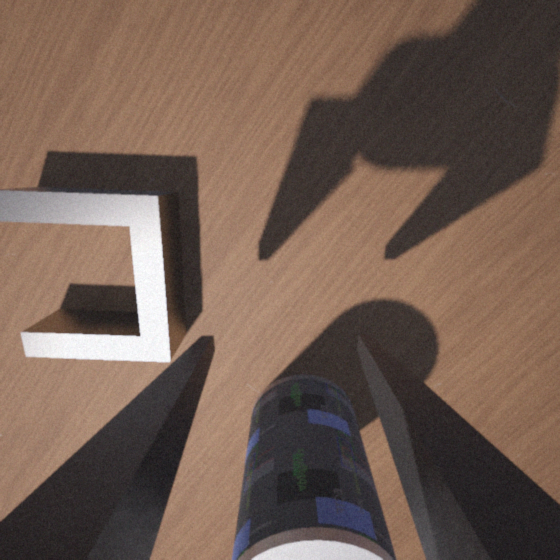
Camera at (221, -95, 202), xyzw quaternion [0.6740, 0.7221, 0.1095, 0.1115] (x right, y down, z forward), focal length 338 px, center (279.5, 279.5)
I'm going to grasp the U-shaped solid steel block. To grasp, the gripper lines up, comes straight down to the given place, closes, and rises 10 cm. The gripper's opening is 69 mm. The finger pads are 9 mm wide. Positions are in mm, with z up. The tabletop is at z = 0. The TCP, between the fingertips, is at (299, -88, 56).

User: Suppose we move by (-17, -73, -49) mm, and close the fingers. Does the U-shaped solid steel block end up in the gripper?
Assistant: Yes

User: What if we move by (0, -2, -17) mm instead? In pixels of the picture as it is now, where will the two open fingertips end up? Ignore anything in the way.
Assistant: (217, 327) and (347, 326)

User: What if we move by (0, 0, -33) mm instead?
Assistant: (225, 314) and (345, 314)

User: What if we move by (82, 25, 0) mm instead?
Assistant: (258, 476) and (382, 476)

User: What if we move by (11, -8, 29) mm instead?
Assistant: (182, 400) and (350, 400)
